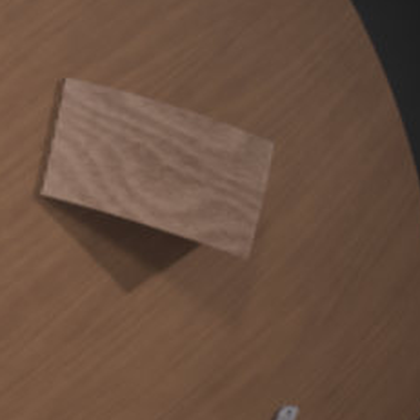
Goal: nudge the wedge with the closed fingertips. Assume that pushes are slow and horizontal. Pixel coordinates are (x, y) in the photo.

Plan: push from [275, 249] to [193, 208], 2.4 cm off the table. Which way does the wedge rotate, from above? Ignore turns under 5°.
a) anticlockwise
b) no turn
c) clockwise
c

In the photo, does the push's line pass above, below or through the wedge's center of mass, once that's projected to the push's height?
Below it

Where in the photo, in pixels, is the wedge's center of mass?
[178, 173]

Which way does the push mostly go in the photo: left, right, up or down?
left
